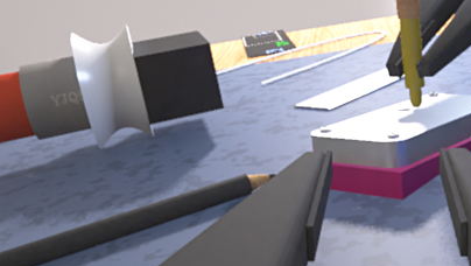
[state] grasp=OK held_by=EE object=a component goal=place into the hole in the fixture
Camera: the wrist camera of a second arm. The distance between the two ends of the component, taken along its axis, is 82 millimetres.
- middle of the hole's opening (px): (403, 110)
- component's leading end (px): (416, 106)
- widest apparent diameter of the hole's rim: 14 px
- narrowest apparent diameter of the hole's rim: 3 px
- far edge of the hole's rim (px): (403, 108)
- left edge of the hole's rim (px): (396, 110)
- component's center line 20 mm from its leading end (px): (412, 56)

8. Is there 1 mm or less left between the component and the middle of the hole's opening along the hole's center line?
yes
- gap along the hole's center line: 0.7 mm

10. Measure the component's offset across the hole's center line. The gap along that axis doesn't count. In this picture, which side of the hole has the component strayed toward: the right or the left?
It has strayed toward the right.

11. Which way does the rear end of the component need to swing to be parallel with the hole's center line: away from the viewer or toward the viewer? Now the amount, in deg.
0 degrees

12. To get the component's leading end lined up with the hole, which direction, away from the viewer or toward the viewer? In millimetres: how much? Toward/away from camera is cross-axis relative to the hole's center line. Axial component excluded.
Can't tell exactly from this view: somewhere between 8.0 mm toward and 3.0 mm away. I'd look again from closer, or from another side.
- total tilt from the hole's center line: 0 degrees
